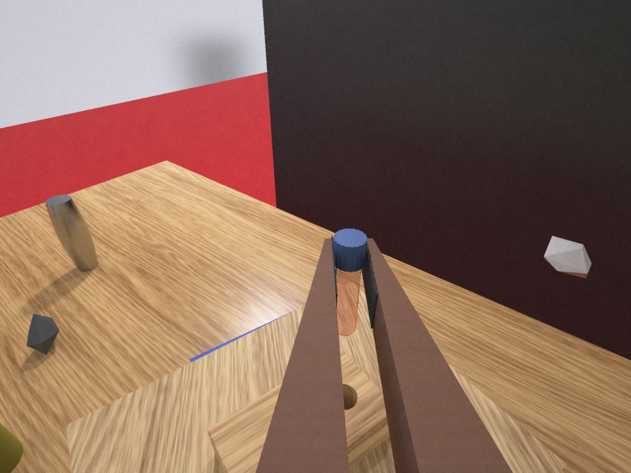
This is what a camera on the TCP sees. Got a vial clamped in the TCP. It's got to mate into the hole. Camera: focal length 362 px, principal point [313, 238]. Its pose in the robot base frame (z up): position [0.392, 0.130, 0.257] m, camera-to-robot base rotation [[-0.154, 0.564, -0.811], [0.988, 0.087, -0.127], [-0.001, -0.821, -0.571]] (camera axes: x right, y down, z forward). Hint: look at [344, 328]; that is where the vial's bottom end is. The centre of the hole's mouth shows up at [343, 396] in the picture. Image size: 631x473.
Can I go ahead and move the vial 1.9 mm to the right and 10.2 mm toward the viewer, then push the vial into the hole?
Yes. It's already straight, so go ahead.
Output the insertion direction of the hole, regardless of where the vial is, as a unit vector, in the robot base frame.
[0.00, 0.00, -1.00]
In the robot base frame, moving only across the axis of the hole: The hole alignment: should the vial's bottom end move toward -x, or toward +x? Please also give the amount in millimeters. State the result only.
10.1 mm +x
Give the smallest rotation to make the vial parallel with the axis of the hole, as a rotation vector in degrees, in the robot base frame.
[0, 0, 0]
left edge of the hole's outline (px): [329, 394]
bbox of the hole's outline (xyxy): [329, 383, 357, 409]
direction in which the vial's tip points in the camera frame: [0.00, 0.82, 0.57]
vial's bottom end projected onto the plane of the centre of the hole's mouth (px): [341, 377]
